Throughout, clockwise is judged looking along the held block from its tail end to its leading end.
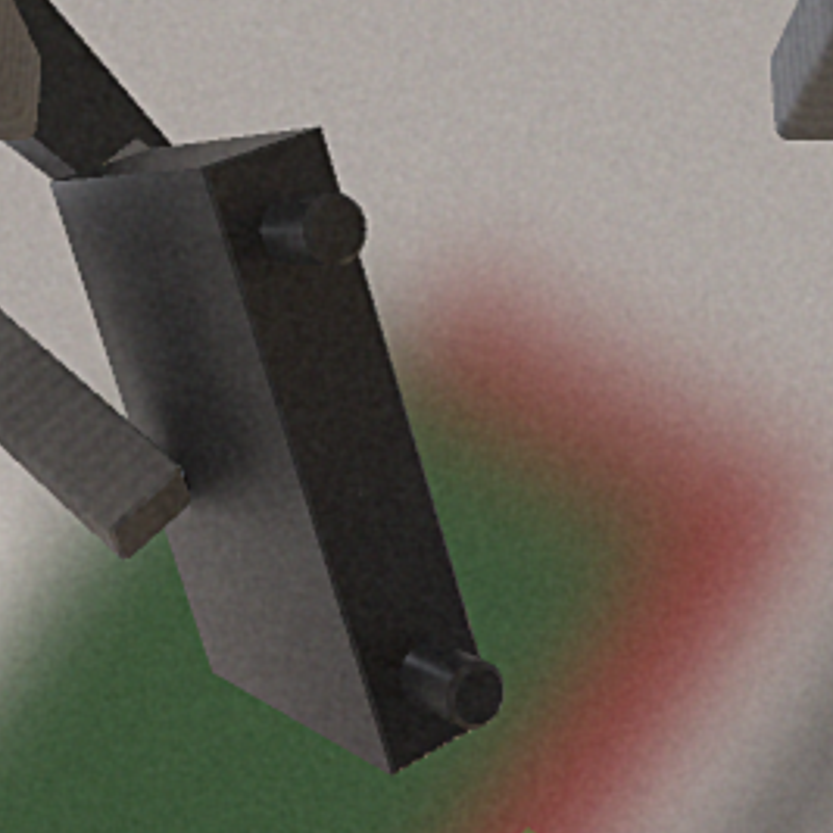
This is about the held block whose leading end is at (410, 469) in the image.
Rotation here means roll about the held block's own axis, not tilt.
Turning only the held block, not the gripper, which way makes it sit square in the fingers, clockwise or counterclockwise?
clockwise

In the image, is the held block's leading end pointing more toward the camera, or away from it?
toward
